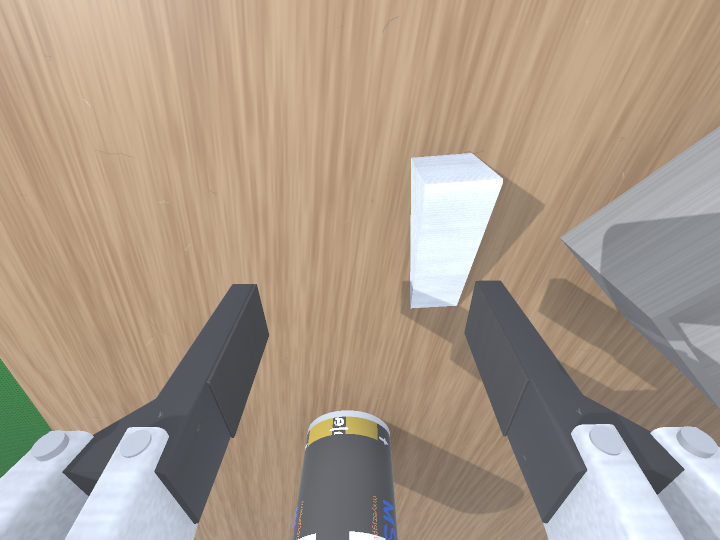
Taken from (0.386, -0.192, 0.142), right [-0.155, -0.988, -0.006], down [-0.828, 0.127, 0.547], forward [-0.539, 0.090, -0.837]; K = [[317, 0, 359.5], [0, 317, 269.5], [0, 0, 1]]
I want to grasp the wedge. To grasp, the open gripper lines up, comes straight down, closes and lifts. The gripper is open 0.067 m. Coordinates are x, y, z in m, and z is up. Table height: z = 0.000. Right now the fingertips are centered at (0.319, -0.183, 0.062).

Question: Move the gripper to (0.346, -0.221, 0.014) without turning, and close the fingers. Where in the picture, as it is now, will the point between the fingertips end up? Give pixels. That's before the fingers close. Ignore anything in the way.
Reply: (448, 167)

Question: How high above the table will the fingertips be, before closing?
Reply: 0.014 m

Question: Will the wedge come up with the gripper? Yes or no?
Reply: Yes
